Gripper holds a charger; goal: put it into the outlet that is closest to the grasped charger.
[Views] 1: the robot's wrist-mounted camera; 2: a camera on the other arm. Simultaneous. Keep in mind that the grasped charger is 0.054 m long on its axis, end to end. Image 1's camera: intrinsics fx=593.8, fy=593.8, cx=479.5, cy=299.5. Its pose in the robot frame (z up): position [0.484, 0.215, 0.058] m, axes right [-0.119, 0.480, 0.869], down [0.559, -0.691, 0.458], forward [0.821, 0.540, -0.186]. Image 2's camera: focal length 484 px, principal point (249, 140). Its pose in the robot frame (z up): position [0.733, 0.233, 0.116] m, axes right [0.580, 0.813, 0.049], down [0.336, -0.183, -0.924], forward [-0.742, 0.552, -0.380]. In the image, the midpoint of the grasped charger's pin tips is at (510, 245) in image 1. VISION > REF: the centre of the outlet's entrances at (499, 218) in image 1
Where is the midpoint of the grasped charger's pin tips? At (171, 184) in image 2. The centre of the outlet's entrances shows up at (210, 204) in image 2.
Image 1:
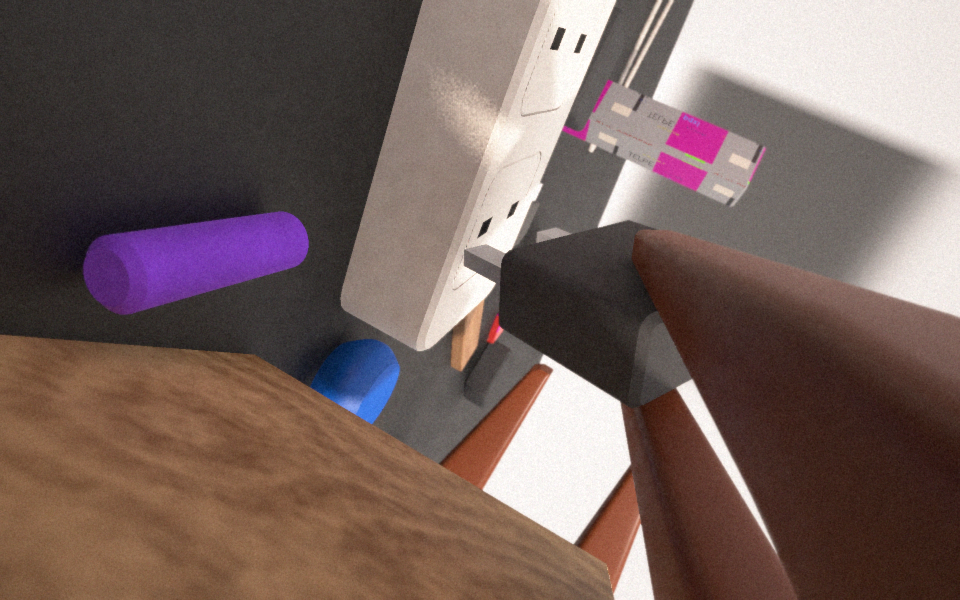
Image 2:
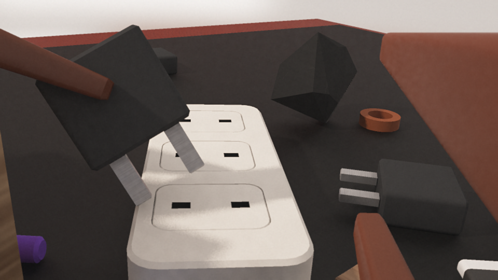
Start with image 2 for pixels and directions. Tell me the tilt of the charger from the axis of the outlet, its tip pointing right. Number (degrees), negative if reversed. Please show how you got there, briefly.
Tip at (171, 184)
50 mm back along its center line: (95, 64)
If it were straight, that would be at (169, 47)
The difference has a component of 79.5 px left
At about 3.05 px/mm, that's 79.5 / 3.05 = 26.1 mm
Its rear end leans asin(26.1 / 50) = 31° that way, so its tip points right
Answer: +31

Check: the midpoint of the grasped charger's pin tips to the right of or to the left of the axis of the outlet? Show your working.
Tip at (171, 184), outlet at (210, 204)
Gap along the axis ≈ 8.4 mm
Pushed straight in, it lands at (171, 205)
Its miss has a component of 39.4 px left
Scale that way ≈ 2.72 px/mm
Offset = 39.4 / 2.72 = 14.5 mm
Answer: Left

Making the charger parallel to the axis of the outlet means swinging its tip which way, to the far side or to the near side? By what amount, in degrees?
16° to the far side

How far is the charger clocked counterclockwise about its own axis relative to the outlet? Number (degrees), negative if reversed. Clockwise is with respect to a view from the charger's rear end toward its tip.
+9

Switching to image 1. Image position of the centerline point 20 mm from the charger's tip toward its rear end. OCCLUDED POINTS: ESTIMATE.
(570, 272)

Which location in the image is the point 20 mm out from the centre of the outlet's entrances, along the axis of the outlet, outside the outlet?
(568, 251)

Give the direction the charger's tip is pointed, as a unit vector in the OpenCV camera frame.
[-0.61, -0.36, 0.71]

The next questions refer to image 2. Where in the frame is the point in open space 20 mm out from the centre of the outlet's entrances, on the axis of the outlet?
(212, 156)

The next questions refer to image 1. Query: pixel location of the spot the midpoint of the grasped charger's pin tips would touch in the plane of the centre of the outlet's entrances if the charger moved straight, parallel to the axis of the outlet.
(480, 229)

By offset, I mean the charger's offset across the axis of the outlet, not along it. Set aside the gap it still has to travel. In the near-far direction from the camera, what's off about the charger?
It's too near the camera.

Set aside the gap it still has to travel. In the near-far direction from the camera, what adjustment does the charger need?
Move it farther from the camera.
